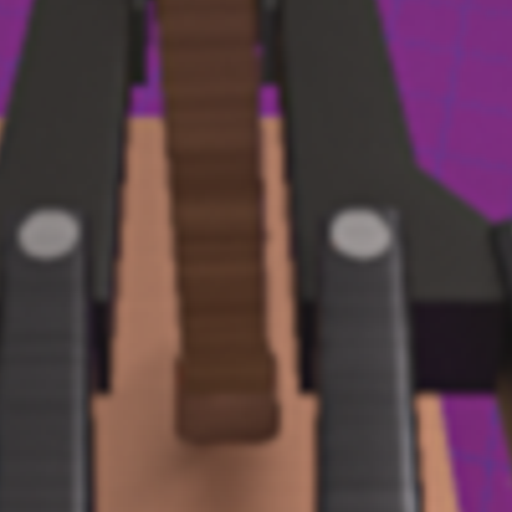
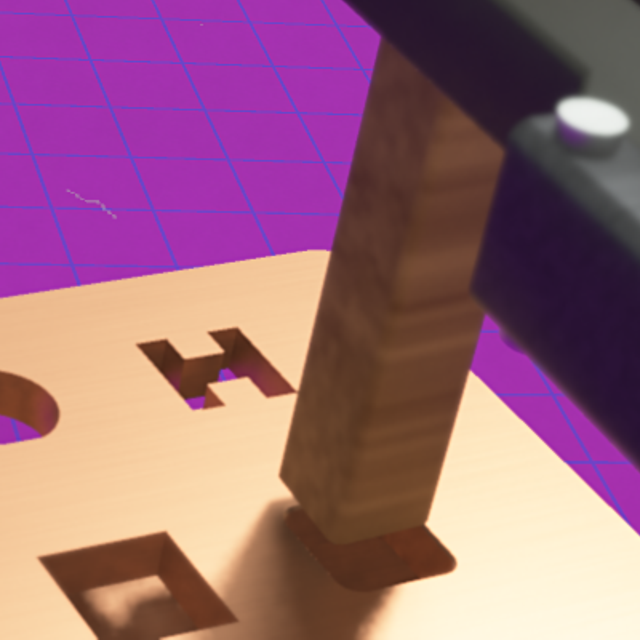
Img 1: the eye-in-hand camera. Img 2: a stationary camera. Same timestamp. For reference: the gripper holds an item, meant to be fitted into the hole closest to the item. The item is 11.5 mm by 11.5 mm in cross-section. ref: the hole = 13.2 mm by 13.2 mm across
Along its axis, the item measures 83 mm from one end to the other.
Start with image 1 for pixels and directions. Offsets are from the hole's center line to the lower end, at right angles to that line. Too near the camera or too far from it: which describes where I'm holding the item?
Too far from it.

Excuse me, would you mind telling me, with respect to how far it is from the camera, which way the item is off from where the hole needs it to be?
Too far from the camera

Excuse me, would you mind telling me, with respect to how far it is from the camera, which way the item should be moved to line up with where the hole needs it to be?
Nearer the camera

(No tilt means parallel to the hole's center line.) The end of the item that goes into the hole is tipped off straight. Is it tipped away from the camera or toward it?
away

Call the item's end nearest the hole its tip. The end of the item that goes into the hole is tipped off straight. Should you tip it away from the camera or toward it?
toward

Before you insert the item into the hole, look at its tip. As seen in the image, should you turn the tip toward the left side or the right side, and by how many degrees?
The left side, 2 degrees

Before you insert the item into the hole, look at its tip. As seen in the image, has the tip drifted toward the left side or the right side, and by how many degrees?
The right side, 2 degrees
